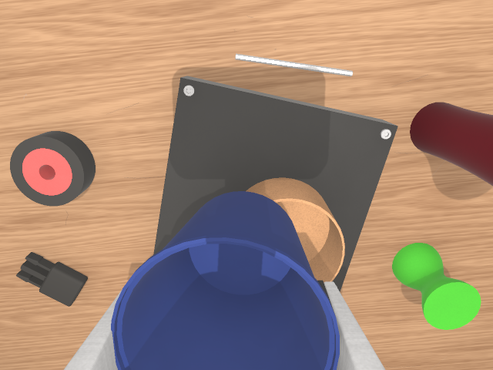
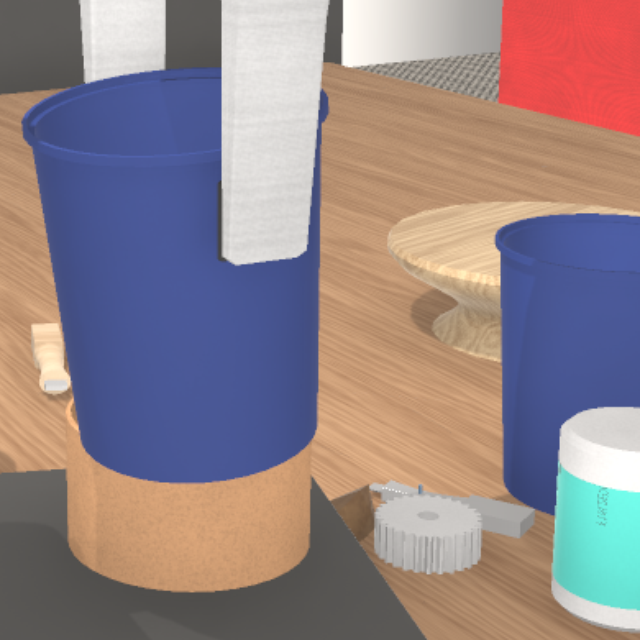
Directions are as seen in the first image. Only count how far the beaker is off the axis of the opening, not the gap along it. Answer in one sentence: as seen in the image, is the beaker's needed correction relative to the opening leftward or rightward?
Its needed correction is rightward.
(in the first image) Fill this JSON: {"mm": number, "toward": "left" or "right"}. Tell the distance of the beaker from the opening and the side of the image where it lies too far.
{"mm": 21, "toward": "left"}
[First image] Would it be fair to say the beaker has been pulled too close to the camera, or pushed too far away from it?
pulled
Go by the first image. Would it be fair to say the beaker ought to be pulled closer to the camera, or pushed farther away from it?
pushed
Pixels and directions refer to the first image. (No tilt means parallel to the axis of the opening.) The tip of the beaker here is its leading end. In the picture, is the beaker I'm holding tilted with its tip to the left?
No
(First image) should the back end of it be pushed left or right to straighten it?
right
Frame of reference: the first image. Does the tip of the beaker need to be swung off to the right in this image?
No.
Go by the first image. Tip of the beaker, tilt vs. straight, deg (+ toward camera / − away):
-6°
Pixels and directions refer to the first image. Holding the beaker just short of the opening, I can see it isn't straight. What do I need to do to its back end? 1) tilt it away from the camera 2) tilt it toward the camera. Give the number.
1
